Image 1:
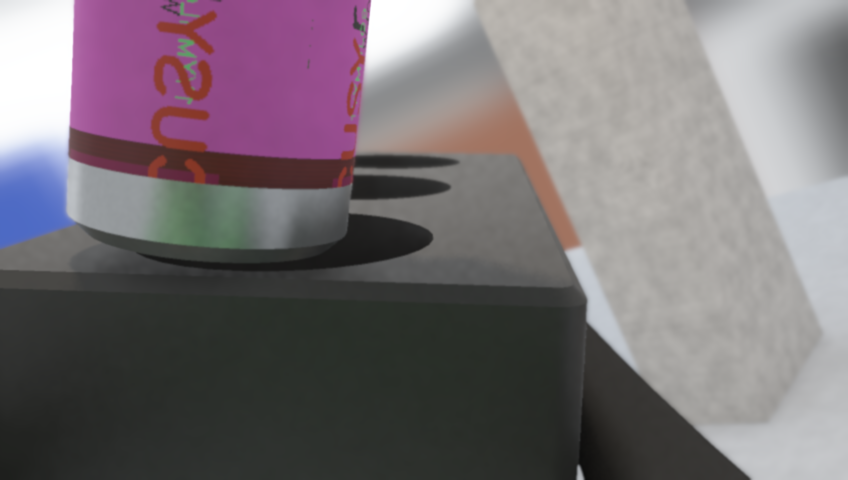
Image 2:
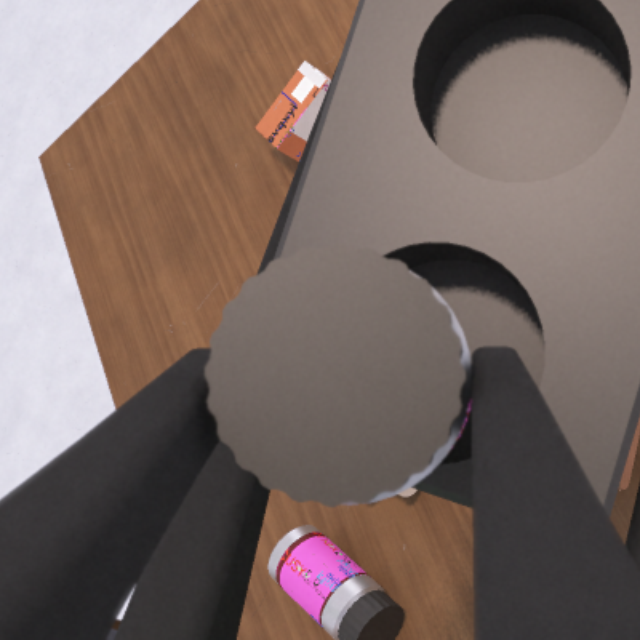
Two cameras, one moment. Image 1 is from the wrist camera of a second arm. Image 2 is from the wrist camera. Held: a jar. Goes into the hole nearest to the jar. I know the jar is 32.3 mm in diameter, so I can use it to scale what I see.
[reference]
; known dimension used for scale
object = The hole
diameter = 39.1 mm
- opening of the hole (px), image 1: (287, 235)
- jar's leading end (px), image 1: (212, 234)
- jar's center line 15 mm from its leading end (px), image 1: (221, 110)
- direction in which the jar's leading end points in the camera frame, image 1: [-0.13, 0.97, 0.18]
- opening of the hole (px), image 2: (433, 351)
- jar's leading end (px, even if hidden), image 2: (378, 389)
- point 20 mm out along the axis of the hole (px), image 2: (414, 343)
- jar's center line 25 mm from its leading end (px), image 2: (366, 384)
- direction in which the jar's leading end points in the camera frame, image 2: [0.05, 0.14, 0.99]
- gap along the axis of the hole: 2 mm
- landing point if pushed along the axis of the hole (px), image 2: (380, 389)
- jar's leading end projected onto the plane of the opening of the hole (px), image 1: (213, 248)
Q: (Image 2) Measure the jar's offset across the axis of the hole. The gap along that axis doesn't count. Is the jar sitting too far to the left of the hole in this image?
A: Yes
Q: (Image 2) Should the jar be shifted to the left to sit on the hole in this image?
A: No
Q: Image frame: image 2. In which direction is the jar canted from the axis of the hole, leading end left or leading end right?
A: left
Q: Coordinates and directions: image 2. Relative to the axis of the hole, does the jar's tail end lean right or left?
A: right
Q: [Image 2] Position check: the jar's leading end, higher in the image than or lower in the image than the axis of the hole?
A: lower
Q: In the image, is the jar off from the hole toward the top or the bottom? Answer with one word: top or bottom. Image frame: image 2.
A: bottom
